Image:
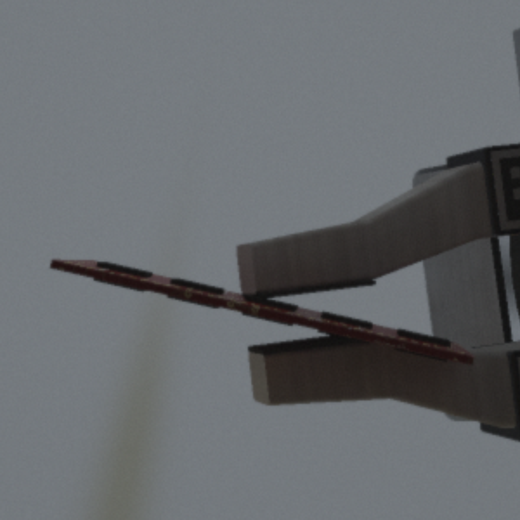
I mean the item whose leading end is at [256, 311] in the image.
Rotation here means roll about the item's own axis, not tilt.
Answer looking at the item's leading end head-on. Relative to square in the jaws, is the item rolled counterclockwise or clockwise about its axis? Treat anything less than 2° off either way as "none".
clockwise
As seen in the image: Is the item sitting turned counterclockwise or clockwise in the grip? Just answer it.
clockwise
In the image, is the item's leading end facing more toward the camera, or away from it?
toward
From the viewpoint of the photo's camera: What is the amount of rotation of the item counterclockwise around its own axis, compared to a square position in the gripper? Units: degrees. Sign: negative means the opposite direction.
-19
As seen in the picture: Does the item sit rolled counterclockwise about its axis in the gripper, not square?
no
